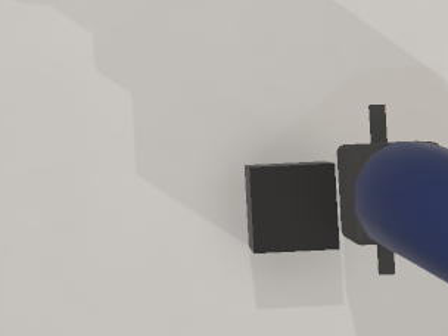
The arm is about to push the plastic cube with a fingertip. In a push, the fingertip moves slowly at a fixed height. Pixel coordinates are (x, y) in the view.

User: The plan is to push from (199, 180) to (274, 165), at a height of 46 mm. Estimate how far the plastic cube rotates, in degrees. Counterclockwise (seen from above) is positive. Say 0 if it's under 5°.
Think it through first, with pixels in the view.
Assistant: In the view, it goes mostly right.
The center of mass is at (290, 206).
The push's line passes above the center of mass.
Pushing right, above the center of mass, turns it clockwise.
Answer: -25
